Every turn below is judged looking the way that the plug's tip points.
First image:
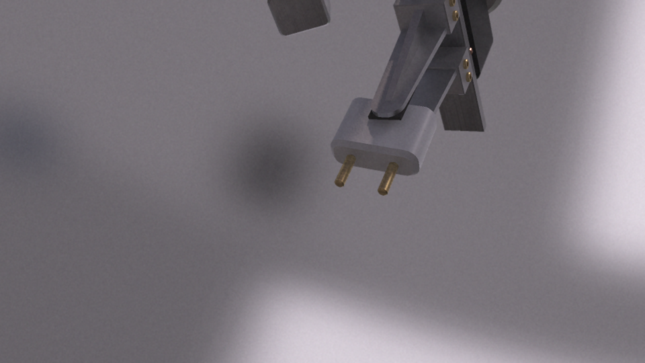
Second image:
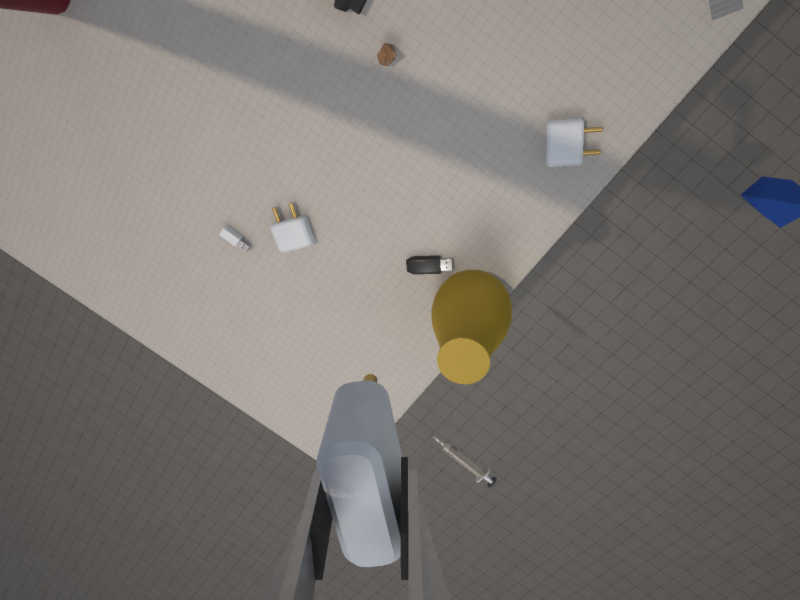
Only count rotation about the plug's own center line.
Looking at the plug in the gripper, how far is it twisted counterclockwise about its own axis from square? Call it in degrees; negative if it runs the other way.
10
